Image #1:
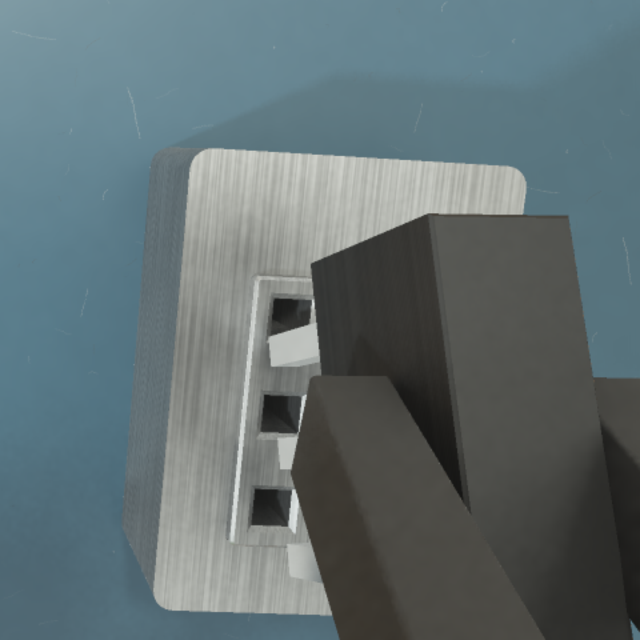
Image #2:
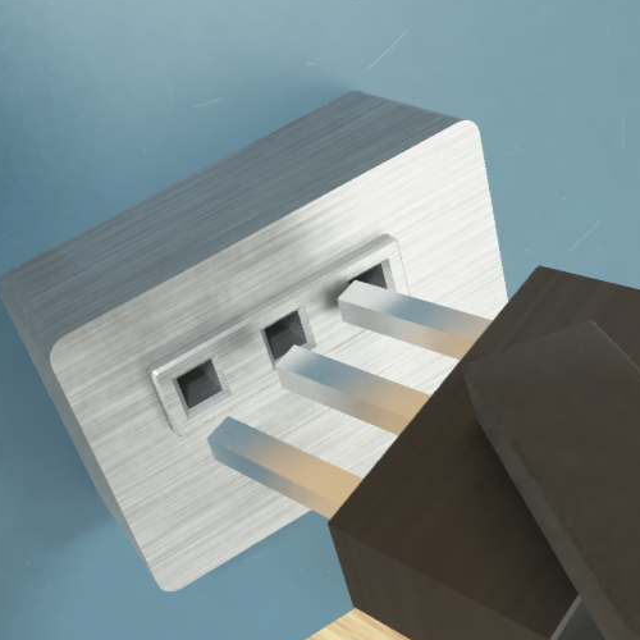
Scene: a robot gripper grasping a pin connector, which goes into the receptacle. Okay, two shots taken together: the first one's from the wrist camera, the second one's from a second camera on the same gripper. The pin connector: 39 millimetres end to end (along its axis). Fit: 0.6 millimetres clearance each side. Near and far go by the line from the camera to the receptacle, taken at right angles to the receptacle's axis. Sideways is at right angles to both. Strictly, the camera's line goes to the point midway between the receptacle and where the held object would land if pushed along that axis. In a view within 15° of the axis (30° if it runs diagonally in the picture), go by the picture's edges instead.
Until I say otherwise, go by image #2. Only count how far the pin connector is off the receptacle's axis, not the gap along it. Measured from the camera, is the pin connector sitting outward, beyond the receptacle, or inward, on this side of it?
Inward

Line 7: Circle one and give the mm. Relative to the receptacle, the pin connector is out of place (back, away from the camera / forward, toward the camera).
Forward, toward the camera, 2 mm

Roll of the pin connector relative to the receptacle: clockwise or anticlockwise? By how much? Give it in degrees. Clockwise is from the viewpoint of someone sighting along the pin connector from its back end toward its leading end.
3° anticlockwise

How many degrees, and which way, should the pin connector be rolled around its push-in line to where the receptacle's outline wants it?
3° clockwise.

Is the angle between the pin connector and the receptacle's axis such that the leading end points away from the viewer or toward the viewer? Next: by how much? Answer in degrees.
15° toward

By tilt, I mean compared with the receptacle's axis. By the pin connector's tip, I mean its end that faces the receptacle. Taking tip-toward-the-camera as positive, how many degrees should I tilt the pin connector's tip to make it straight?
-15 degrees

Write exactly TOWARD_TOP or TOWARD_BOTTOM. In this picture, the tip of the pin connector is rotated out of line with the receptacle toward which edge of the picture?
TOWARD_BOTTOM

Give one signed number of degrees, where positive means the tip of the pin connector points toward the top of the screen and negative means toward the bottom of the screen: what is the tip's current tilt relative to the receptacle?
-14

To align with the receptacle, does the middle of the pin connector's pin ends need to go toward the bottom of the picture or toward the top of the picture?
up

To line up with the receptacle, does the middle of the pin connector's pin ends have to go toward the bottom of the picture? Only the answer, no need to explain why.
no
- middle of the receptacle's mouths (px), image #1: [283, 416]
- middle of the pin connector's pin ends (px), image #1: [293, 453]
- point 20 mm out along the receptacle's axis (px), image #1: [351, 471]
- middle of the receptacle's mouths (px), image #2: [289, 338]
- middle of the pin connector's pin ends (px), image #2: [288, 366]
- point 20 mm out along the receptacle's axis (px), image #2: [393, 415]
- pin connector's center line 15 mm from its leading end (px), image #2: [405, 412]
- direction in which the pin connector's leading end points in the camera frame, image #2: [-0.66, -0.28, 0.69]
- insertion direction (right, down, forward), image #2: [-0.36, -0.37, 0.86]
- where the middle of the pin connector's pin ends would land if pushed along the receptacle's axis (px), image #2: [266, 348]
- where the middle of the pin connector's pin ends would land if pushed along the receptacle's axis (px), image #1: [278, 440]

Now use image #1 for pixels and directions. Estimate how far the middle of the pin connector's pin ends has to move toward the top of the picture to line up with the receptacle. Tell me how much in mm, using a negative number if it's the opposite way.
3

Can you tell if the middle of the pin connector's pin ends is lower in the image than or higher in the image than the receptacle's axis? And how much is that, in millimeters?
3 mm lower
